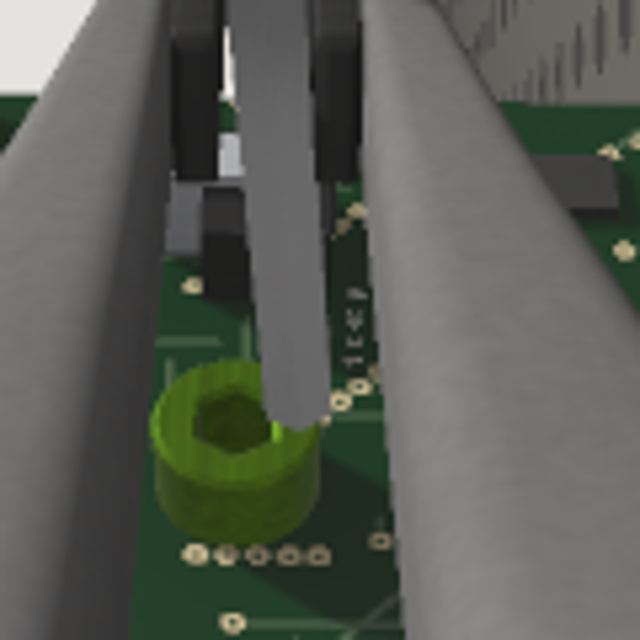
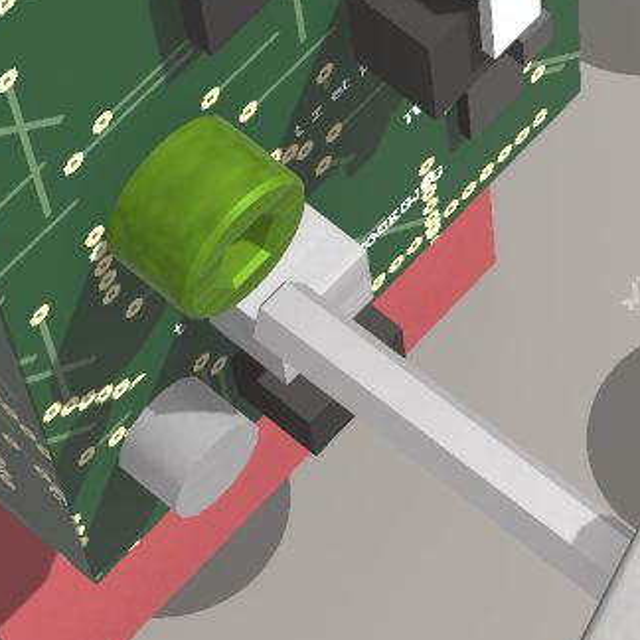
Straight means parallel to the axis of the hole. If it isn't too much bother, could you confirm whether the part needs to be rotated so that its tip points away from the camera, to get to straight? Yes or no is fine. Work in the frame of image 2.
No
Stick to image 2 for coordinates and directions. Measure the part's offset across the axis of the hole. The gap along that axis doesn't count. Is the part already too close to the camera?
No
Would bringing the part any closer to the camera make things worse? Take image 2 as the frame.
No
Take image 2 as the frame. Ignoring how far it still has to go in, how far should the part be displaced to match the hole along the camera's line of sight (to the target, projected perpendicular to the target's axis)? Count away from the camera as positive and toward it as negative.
-3 mm
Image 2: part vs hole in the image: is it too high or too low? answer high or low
low
